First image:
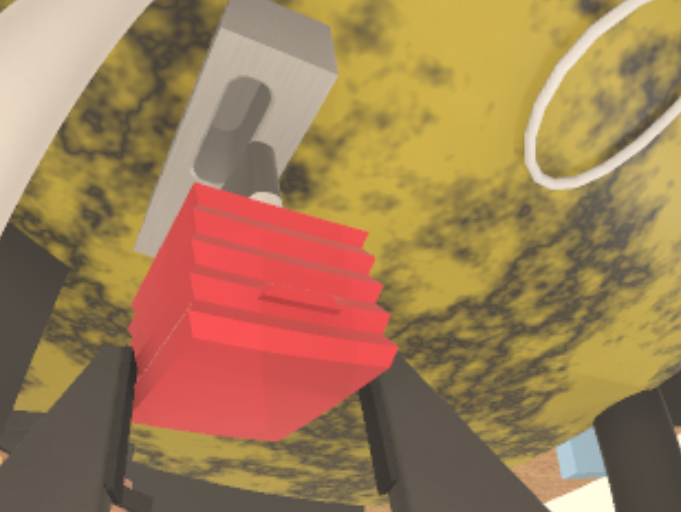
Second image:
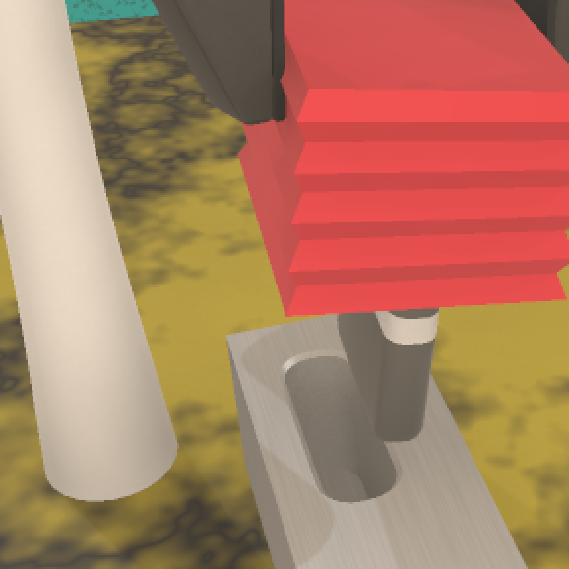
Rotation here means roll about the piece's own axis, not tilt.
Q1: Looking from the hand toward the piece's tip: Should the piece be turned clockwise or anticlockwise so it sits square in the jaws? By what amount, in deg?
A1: anticlockwise, 22 deg
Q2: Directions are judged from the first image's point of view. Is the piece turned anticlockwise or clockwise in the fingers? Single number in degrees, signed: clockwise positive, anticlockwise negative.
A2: 22
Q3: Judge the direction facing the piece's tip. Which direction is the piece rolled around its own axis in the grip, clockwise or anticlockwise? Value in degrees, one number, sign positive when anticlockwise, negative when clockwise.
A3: 22
